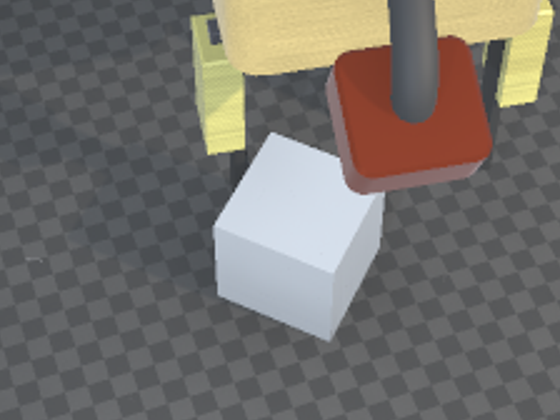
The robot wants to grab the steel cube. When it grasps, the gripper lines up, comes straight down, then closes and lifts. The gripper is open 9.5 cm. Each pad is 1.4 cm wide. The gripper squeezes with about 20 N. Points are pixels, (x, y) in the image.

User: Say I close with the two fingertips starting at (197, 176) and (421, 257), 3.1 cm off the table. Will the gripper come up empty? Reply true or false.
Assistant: false
